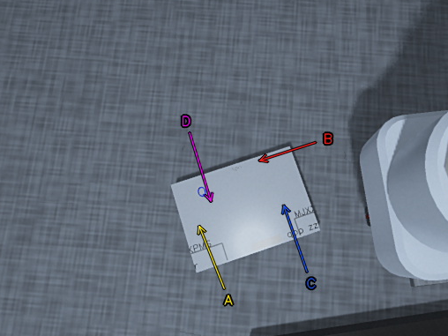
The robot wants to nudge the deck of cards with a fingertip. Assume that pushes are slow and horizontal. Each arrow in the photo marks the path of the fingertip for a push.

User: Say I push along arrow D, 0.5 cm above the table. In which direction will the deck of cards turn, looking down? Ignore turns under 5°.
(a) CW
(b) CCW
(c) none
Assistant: b
